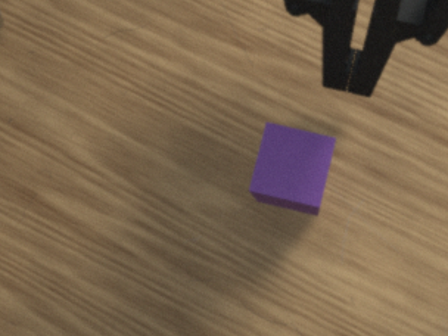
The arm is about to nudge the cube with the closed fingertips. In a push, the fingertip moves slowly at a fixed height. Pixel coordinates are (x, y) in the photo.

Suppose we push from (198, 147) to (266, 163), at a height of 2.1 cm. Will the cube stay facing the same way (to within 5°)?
Yes.
